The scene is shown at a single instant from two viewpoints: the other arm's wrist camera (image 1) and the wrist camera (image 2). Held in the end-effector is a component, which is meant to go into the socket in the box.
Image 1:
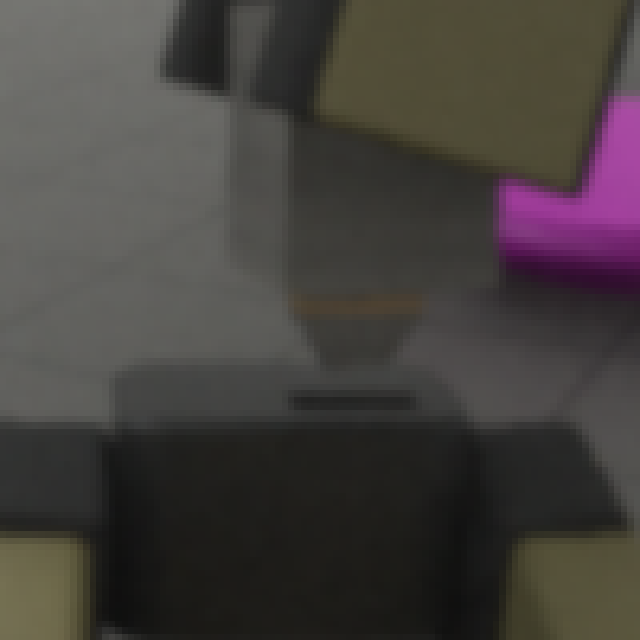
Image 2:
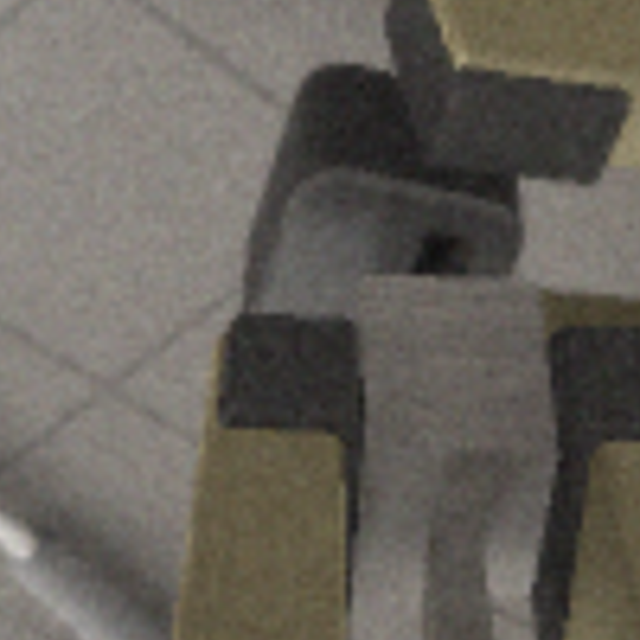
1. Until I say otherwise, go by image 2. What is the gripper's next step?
Turn the component 13 deg clockwise, as seen from its tail end. Then push it straight in.

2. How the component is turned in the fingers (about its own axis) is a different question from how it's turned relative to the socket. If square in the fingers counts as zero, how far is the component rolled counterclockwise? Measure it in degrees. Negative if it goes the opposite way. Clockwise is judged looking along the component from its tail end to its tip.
0
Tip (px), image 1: (354, 366)
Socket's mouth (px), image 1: (352, 401)
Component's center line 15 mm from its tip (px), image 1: (362, 149)
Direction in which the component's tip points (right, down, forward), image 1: [-0.02, 1.00, 0.00]
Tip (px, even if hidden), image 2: (437, 298)
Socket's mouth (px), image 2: (436, 278)
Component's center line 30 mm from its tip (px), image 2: (451, 583)
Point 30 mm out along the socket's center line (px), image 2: (447, 555)
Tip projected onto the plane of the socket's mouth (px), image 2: (437, 278)
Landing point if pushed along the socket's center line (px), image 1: (352, 401)
